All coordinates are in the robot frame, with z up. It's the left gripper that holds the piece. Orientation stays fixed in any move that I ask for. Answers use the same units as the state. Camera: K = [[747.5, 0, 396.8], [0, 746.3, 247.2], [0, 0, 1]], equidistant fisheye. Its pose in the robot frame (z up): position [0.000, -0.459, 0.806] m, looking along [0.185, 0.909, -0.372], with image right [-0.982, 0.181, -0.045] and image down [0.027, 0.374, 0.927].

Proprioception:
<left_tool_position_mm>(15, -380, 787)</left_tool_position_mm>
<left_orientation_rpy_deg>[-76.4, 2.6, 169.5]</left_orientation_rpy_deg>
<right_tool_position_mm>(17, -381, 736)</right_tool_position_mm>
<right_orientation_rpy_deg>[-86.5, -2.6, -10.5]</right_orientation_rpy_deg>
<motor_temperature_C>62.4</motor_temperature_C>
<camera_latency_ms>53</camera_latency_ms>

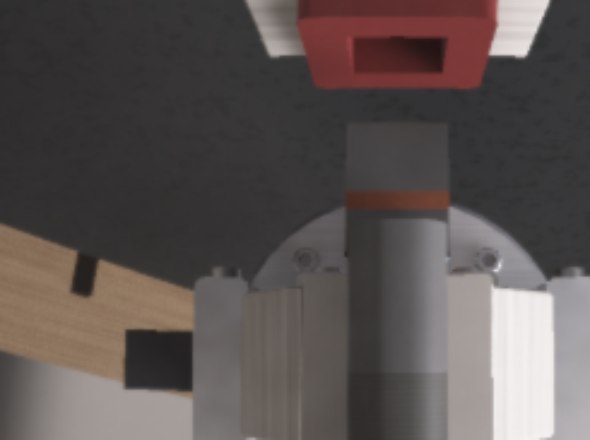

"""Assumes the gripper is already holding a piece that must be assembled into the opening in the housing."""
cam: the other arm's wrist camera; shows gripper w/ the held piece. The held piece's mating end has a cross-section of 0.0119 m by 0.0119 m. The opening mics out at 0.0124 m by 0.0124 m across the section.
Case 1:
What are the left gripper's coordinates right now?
(15, -380, 787)
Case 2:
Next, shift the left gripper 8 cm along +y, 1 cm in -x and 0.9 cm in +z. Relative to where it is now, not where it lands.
(-10, 80, 9)
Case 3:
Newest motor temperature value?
62.4 C
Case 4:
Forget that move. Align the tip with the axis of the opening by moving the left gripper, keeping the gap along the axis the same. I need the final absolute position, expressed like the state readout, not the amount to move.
(15, -380, 787)
